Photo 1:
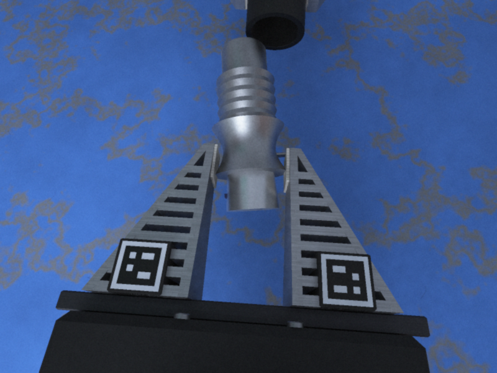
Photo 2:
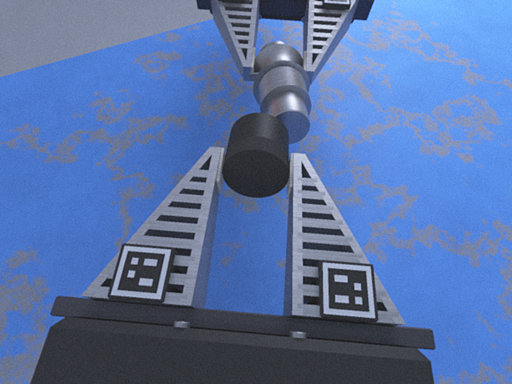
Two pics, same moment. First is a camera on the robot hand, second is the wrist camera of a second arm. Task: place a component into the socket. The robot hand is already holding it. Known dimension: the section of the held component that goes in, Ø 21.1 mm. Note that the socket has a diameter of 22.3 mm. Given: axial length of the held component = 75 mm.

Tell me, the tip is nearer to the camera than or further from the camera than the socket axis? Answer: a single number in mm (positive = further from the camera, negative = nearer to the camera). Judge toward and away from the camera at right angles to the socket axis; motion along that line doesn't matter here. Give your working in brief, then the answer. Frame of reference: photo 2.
Photo 2: tip at (289, 128), socket at (259, 138)
Photo 1: tip at (243, 50), socket at (274, 33)
Let g be the gap along the axis, d the offset away from photo 2's camera, and s the offset to the right in photo 2
s ≈ 14.2 mm
In photo 2 it looks 6.2 mm out along the axis: 0.61 g - 0.79 d + 0.07 s = 6.2
In photo 1 it looks 7.5 mm out along the axis: 0.83 g + 0.56 d - 0.04 s = 7.5
Solving: g = 9.3 mm, d = 0.6 mm
Answer: 0.6
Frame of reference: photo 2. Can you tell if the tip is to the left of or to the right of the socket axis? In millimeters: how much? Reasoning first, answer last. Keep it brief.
Tip at (289, 128), socket at (259, 138)
Gap along the axis ≈ 9.5 mm
Pushed straight in, it lands at (289, 140)
Its miss has a component of 30.1 px to the right
Scale that way ≈ 2.12 px/mm
Offset = 30.1 / 2.12 = 14.2 mm
Answer: 14.2 mm right
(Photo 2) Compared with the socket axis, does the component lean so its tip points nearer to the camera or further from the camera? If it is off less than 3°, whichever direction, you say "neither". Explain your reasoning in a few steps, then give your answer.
Tip at (289, 128)
50 mm back along its center line: (279, 78)
If it were straight, that would be at (289, 80)
The difference has a component of 1.8 px nearer to the camera
At about 1.58 px/mm, that's 1.8 / 1.58 = 1.1 mm
Its back end leans asin(1.1 / 50) = 1° that way, so its tip points further from the camera
Answer: neither
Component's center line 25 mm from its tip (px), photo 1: (246, 101)
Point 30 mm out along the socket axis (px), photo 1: (271, 94)
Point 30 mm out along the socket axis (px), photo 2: (262, 104)
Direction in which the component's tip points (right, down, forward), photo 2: [0.05, 0.75, -0.66]
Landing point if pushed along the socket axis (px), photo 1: (244, 31)
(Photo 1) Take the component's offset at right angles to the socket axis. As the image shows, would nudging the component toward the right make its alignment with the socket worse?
No
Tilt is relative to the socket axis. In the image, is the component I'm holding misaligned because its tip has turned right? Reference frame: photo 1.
No
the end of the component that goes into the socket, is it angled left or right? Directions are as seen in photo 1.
left
